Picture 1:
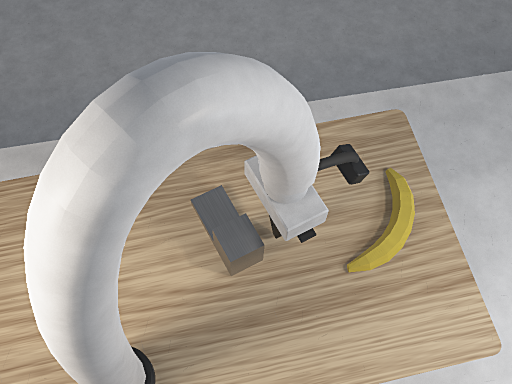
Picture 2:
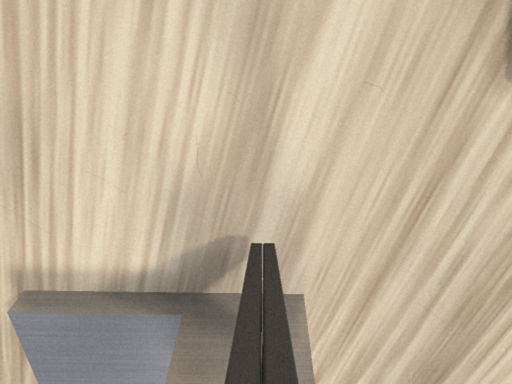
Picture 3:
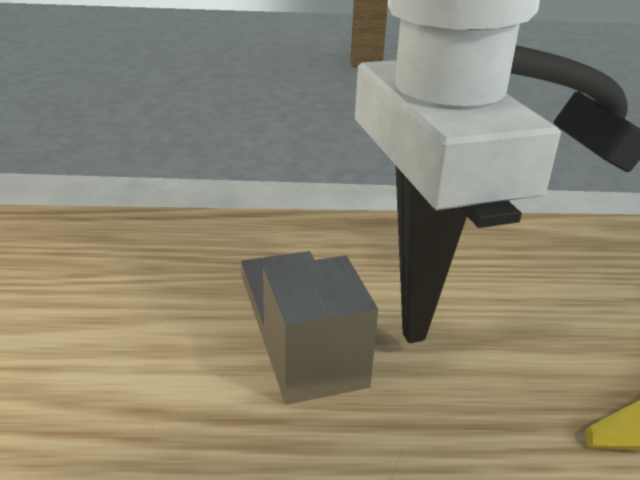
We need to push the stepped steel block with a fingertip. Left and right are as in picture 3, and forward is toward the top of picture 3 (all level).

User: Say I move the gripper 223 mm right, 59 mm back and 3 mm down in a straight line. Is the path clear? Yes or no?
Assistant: No
